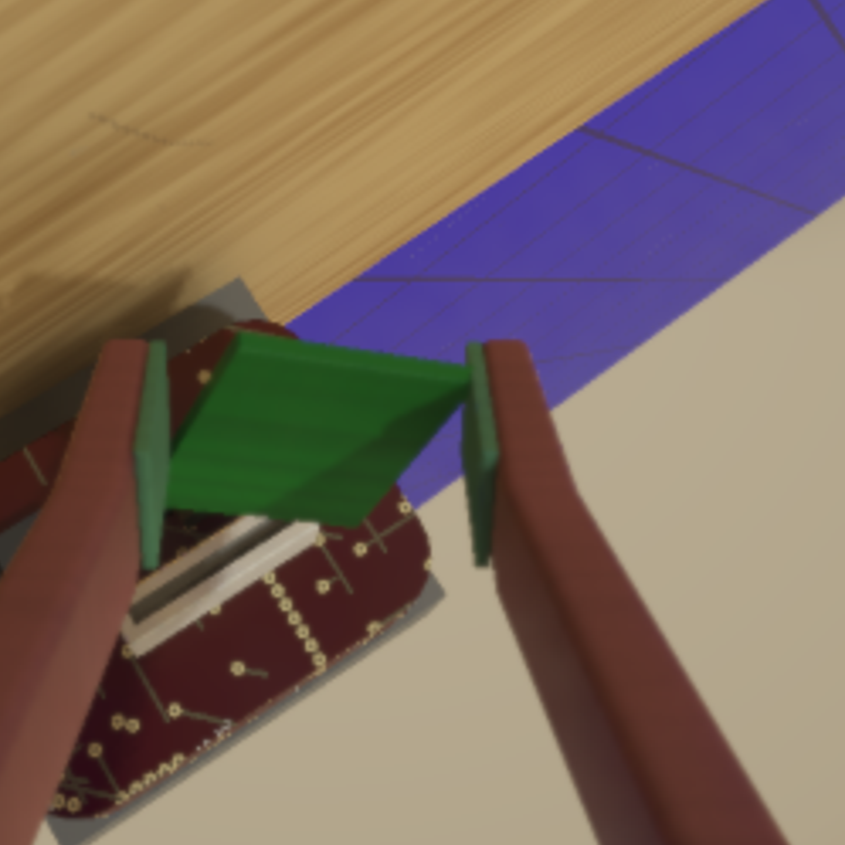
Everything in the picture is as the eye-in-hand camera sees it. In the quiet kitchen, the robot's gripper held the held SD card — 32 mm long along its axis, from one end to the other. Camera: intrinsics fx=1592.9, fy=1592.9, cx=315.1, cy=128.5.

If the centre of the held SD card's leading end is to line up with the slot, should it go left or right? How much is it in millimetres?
Left, 4 mm
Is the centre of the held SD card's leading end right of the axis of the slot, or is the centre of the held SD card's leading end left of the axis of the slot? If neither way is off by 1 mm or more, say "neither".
Right
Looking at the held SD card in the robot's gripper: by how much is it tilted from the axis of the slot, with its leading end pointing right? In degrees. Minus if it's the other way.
-18
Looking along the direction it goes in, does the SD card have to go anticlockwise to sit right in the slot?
Yes
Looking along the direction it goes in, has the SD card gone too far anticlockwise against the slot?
No
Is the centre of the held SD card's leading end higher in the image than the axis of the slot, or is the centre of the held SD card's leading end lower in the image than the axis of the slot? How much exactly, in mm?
Higher, 1 mm
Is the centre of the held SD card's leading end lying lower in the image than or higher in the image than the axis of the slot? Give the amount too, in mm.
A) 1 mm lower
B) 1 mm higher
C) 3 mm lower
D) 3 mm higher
B
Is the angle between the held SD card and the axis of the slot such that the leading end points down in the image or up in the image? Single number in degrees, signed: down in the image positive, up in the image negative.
16
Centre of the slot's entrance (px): [214, 563]
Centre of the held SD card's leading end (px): [251, 508]
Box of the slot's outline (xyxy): [125, 502, 301, 626]
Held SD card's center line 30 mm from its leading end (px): [353, 368]
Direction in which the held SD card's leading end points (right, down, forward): [-0.35, 0.61, 0.71]
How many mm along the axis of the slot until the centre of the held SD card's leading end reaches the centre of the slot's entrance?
Can't tell exactly when looking along the axis: roughly 18 to 40 mm. A look from the side would help.
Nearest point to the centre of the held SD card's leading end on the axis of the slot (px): [211, 519]
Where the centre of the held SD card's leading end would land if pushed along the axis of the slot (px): [248, 553]
